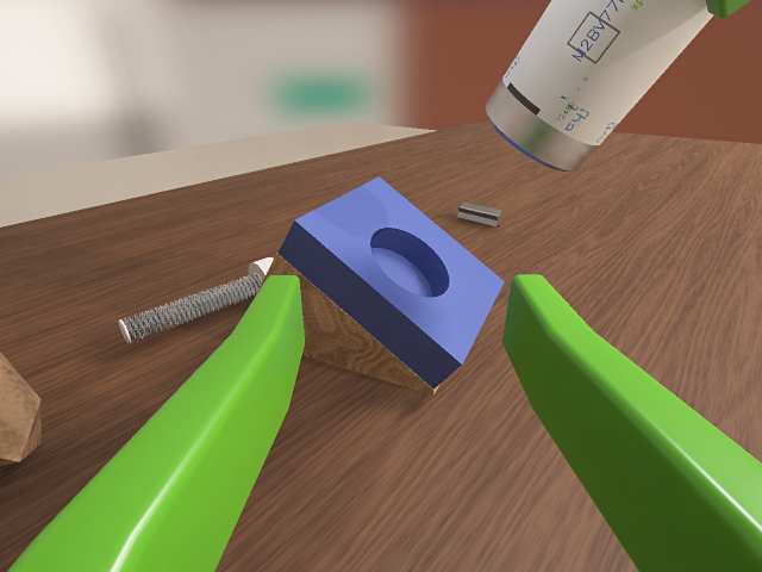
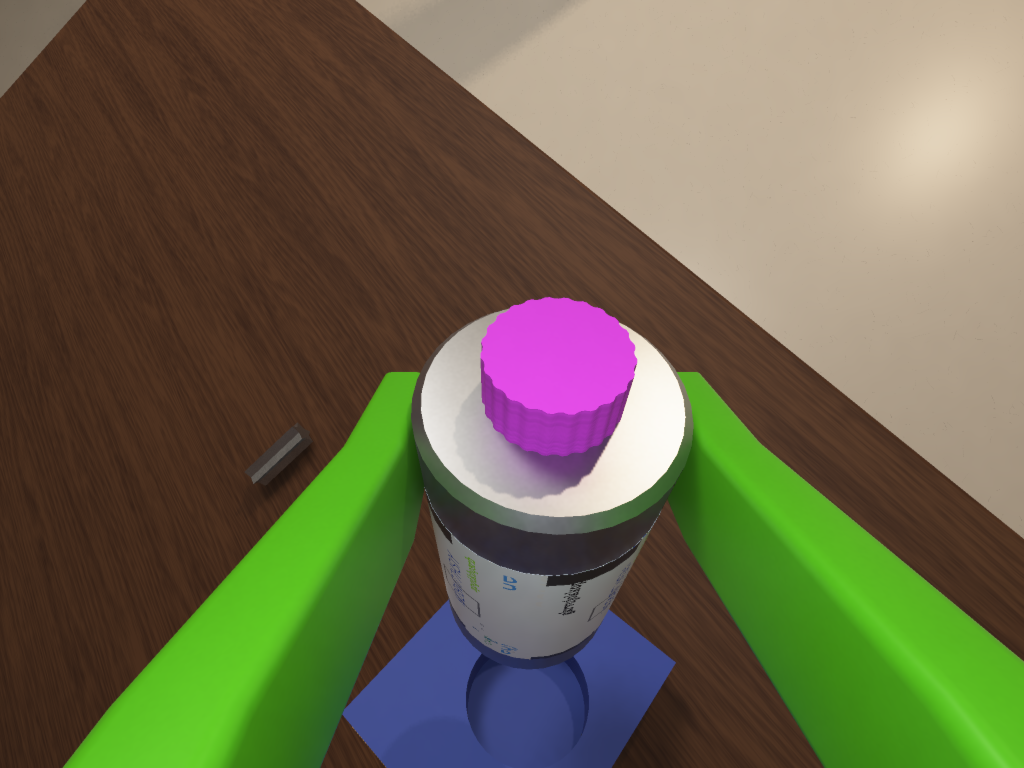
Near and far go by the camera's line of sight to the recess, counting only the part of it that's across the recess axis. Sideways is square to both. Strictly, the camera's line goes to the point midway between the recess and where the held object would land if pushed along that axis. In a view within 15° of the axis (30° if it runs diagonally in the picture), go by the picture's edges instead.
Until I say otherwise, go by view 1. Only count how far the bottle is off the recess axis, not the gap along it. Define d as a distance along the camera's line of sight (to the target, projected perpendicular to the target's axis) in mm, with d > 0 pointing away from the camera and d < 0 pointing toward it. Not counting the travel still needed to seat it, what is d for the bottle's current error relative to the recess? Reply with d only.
9.2
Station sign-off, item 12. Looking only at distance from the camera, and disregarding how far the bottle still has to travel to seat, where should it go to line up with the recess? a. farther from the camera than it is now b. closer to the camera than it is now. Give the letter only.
b
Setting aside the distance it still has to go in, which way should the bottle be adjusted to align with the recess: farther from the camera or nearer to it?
Nearer
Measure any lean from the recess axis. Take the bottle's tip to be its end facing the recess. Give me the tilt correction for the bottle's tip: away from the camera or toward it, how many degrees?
Toward the camera, 3°
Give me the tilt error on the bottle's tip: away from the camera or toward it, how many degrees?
Away from the camera, 3°
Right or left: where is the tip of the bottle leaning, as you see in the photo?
right
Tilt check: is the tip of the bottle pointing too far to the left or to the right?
right
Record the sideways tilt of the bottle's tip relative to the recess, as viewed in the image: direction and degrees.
Right, 3°
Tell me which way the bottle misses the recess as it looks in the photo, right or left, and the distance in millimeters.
Right, 7.9 millimeters
